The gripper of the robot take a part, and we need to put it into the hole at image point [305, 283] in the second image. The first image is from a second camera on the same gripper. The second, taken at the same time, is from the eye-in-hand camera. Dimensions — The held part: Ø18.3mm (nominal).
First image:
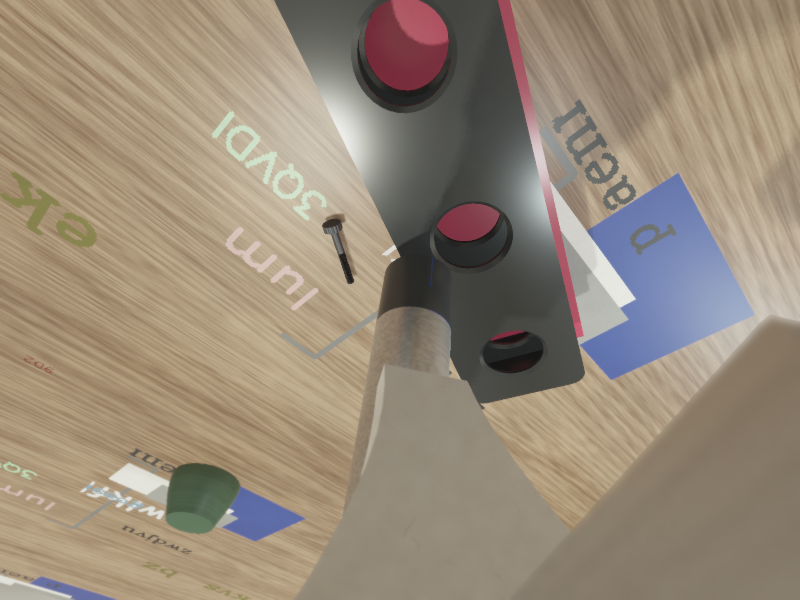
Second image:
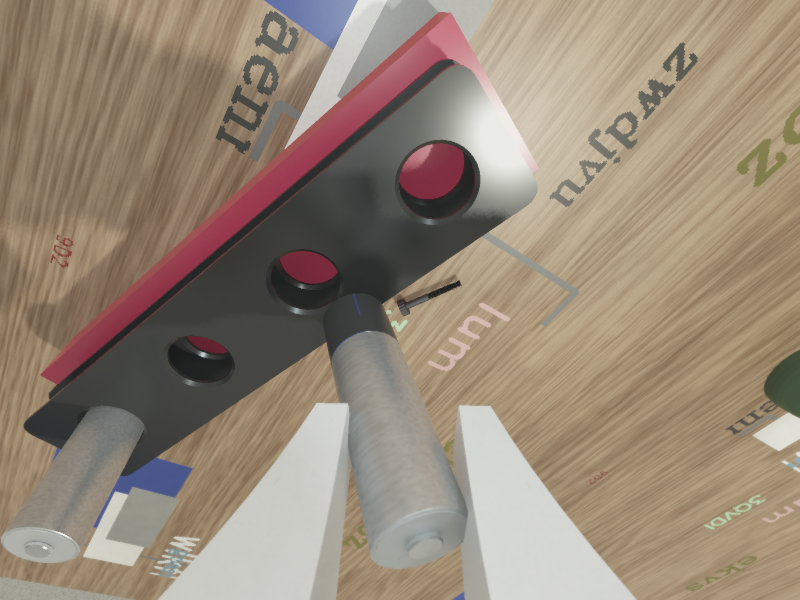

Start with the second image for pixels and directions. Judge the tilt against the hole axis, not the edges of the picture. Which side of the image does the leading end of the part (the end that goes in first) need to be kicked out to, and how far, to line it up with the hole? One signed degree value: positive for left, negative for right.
-11°
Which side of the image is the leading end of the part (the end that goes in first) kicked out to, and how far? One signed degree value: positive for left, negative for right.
11°
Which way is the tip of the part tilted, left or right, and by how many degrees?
Left, 11 degrees
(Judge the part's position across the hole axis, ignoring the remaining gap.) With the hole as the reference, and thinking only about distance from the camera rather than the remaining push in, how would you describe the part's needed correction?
Closer to the camera
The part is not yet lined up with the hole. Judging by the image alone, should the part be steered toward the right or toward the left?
Toward the left
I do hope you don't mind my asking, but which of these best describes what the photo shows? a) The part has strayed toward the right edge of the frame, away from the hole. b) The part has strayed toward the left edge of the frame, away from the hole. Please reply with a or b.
a
